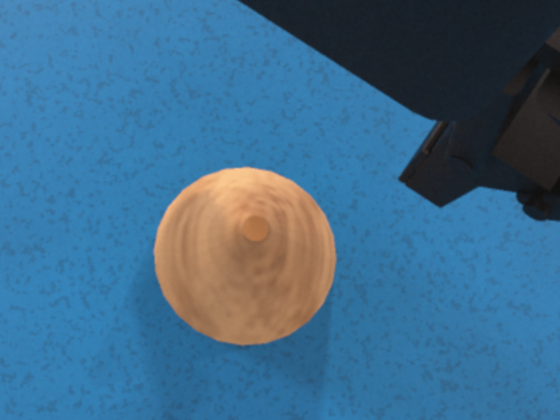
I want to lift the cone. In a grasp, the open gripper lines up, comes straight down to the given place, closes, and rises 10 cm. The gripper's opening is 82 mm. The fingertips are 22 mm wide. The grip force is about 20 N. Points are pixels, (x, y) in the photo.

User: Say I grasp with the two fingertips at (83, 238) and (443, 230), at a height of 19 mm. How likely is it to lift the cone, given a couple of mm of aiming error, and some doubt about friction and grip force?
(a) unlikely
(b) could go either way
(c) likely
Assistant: b
